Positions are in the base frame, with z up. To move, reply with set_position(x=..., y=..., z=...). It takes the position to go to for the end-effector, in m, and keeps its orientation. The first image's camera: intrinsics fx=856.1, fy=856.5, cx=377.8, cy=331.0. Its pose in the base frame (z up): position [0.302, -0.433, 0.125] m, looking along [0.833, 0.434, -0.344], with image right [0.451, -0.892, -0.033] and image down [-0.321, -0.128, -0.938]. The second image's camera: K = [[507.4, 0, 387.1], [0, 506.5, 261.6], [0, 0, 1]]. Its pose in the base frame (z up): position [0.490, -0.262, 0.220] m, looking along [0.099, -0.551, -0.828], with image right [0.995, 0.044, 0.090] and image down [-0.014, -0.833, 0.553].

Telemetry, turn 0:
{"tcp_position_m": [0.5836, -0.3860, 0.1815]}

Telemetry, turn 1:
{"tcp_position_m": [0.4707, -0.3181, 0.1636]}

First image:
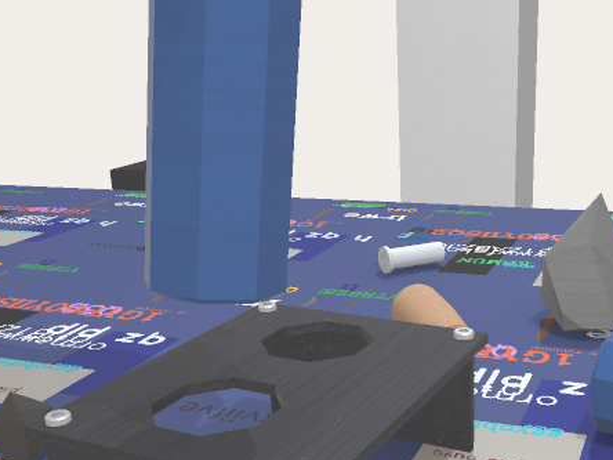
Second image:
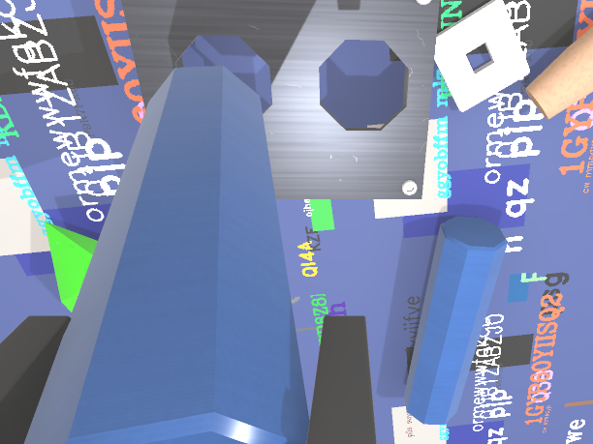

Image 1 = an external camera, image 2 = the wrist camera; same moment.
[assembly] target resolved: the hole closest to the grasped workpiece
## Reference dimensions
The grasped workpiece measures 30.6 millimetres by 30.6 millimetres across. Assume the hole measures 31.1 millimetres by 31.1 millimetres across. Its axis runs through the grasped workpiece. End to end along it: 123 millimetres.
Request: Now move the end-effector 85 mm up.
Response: set_position(x=0.4707, y=-0.3181, z=0.2486)

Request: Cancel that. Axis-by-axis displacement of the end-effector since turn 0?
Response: [-0.1129, 0.0679, -0.0179]

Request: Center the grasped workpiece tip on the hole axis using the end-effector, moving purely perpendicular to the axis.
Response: set_position(x=0.4704, y=-0.3157, z=0.1636)
